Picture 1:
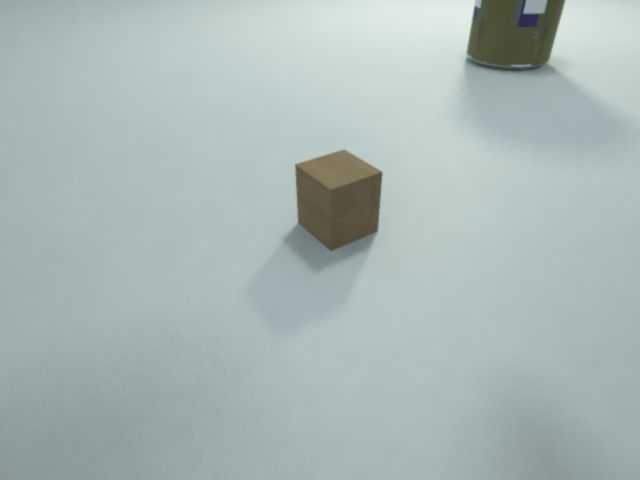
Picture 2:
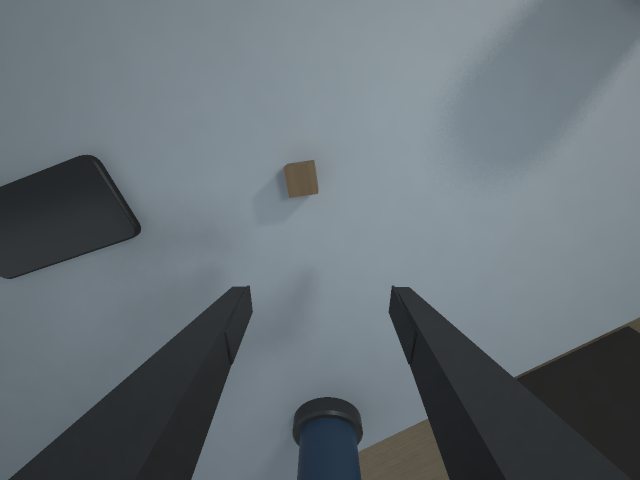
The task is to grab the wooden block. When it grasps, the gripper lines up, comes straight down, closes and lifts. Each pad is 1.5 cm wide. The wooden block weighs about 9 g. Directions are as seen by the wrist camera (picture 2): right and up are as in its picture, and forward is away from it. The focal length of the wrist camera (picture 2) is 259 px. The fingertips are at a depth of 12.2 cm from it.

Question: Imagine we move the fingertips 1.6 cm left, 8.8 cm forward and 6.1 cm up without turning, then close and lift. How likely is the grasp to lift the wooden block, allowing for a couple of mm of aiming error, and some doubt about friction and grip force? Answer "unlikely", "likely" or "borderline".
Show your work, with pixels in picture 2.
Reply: Open fingertips: (260, 198) and (341, 198)
Their height above the table: 2.4 cm
Way in: clear.
The fingers overlap it by 0.3 cm from their tips.
Width at the pads: 2.3 cm
Once gripped, the pads press on it head-on.
Weight: about 9 g
Center of mass: (302, 178), 1.0 cm horizontally from the middle of where it's gripped
The pads can hold that.
Answer: likely
